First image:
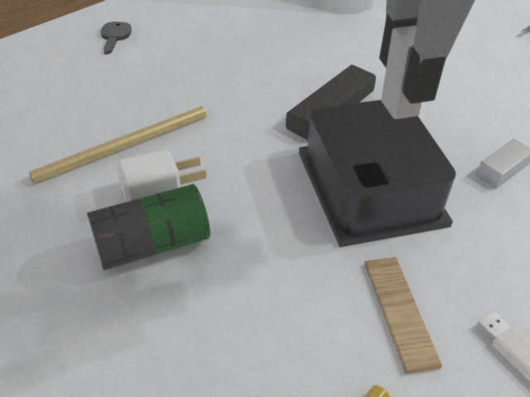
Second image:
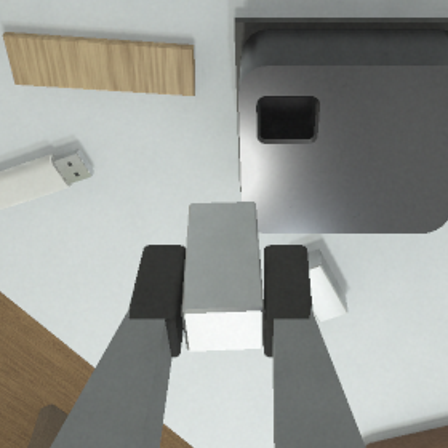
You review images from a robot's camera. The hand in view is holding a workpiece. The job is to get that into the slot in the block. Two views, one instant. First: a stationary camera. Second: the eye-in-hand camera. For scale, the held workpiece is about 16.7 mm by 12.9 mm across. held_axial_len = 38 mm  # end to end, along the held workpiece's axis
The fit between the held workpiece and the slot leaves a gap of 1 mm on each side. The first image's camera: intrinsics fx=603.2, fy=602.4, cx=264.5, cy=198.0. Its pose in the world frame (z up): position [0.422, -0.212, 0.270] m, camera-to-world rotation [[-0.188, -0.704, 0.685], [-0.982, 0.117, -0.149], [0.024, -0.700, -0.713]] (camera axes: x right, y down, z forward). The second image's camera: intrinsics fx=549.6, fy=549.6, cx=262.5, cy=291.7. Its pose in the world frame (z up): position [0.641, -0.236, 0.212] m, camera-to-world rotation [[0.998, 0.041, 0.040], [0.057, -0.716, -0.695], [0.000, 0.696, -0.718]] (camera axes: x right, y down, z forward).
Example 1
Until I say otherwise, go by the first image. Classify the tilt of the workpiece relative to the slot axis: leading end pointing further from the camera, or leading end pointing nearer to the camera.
Nearer

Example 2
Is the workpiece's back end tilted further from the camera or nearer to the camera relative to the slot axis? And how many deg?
3° further

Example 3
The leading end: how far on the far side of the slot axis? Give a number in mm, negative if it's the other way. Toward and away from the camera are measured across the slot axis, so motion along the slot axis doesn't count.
-17.2

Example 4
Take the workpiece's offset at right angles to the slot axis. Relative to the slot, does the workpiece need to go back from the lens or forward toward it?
Back from the lens, 17.2 mm.

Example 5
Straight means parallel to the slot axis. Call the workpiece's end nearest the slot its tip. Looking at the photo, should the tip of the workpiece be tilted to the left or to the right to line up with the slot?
To the left.

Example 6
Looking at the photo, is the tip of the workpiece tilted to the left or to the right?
To the right.
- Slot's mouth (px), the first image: (371, 173)
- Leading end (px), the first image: (399, 108)
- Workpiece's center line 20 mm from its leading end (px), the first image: (406, 71)
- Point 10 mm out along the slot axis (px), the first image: (373, 160)
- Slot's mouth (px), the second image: (287, 120)
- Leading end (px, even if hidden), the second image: (223, 221)
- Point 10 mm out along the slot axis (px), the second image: (288, 135)
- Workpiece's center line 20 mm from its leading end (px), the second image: (223, 273)
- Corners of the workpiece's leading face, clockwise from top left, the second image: (191, 204), (253, 202), (253, 238), (195, 240)
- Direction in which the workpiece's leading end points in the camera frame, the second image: [-0.06, -0.69, 0.72]
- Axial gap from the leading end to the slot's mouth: 59.5 mm
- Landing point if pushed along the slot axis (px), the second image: (232, 114)
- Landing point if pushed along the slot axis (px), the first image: (379, 196)
